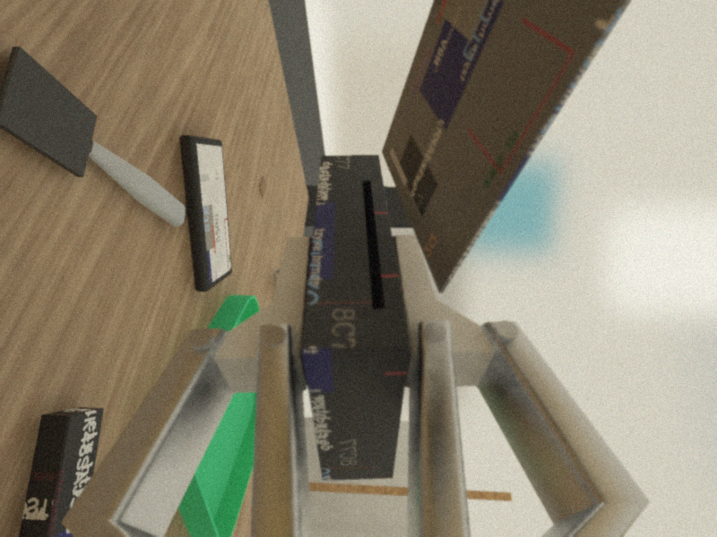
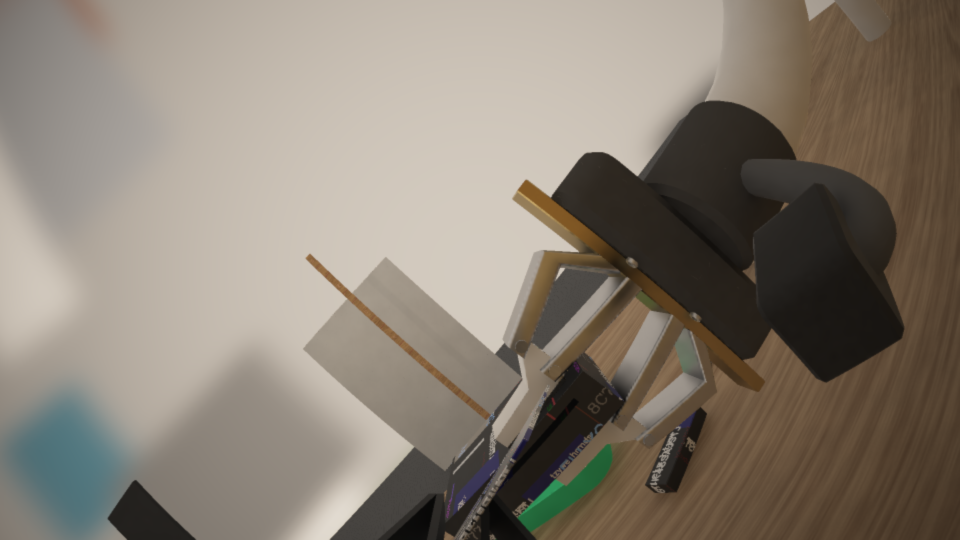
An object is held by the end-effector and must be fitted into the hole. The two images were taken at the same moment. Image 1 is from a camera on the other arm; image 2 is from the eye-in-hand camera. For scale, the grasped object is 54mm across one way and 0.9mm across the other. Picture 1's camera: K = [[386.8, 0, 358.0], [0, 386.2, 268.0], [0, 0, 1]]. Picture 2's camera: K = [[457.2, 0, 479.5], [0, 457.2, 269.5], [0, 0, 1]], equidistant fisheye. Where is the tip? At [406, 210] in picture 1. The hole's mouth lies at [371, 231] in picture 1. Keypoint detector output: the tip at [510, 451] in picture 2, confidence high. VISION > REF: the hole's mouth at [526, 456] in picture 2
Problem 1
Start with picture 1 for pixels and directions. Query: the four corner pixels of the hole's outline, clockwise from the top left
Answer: [362, 180], [370, 180], [385, 308], [372, 309]

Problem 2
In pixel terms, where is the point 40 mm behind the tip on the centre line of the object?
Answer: [484, 34]

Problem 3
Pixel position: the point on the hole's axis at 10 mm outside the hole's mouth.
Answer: [372, 197]

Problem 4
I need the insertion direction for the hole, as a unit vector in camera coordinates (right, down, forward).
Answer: [0.00, 0.76, 0.65]

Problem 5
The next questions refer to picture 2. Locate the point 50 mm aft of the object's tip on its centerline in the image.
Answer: [483, 498]

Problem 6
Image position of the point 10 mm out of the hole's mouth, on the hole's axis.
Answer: [528, 469]

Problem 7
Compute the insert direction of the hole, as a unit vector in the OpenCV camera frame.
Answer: [0.03, -0.08, 1.00]

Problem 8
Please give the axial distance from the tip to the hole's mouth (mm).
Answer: 7 mm

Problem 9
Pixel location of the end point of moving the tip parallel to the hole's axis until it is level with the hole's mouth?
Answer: [509, 442]

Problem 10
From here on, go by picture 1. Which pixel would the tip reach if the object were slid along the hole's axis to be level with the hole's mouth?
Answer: [404, 232]

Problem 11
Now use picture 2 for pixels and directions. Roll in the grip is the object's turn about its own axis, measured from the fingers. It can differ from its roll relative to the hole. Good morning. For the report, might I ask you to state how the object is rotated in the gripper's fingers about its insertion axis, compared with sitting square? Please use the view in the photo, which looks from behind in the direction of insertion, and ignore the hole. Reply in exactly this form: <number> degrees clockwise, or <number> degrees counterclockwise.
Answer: 30 degrees clockwise

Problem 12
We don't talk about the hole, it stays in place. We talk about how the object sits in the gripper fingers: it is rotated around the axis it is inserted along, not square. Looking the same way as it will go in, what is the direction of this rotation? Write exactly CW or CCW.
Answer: CW

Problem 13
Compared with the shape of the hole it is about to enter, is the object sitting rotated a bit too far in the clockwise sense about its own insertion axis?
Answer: No

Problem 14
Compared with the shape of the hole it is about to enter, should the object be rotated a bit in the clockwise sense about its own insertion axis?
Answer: Yes

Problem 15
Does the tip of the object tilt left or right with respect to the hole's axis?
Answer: Right

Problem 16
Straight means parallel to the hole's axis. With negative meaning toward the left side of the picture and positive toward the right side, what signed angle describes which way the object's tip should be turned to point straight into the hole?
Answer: -8°

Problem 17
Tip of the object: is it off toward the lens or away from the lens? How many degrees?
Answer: Away from the lens, 14°

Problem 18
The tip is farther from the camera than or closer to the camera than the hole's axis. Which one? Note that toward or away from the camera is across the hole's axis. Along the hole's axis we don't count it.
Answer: Closer

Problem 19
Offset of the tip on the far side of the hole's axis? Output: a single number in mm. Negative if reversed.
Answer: -6
